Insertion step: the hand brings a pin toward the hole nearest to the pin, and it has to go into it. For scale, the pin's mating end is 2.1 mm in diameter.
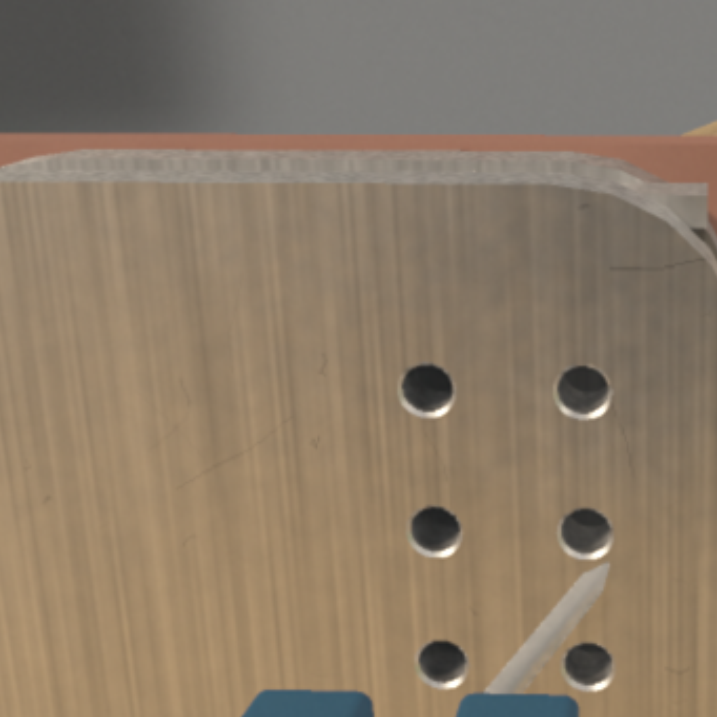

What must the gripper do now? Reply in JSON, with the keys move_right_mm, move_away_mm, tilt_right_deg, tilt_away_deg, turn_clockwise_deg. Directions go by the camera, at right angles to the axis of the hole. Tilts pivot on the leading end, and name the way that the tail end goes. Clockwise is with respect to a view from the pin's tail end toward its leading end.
{"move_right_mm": -2.4, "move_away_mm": 1.3, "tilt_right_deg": 20, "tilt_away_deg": -4, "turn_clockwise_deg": 0}
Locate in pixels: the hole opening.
(585, 533)
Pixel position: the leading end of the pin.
(608, 564)
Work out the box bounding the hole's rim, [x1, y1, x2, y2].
[560, 511, 610, 556]
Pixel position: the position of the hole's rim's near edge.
(589, 511)
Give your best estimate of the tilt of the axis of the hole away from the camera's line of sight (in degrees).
30.5
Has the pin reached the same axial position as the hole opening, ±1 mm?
no
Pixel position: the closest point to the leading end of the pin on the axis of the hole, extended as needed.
(578, 572)
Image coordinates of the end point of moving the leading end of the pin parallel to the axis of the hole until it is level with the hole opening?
(613, 525)
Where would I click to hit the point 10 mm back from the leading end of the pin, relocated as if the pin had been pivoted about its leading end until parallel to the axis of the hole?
(597, 636)
